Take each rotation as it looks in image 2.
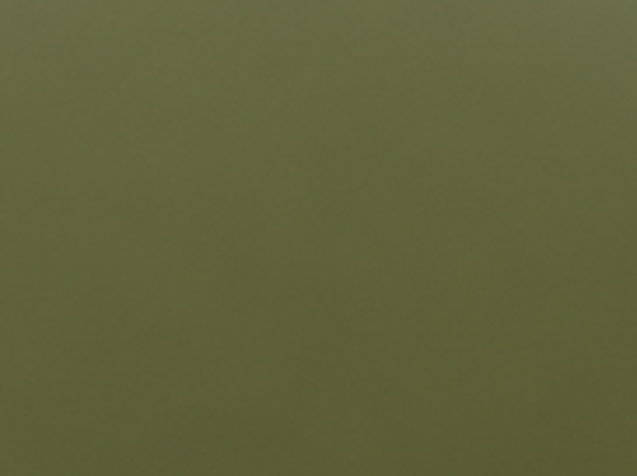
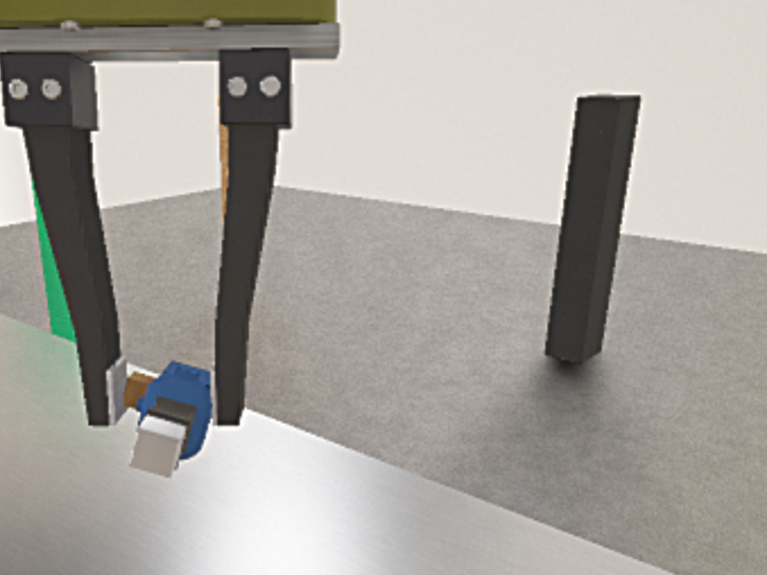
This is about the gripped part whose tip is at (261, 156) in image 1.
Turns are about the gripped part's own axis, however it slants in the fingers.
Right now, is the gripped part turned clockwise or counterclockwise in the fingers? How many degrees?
16° clockwise
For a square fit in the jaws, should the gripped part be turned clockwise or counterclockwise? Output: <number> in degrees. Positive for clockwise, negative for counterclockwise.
-16
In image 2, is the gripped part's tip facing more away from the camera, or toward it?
Toward
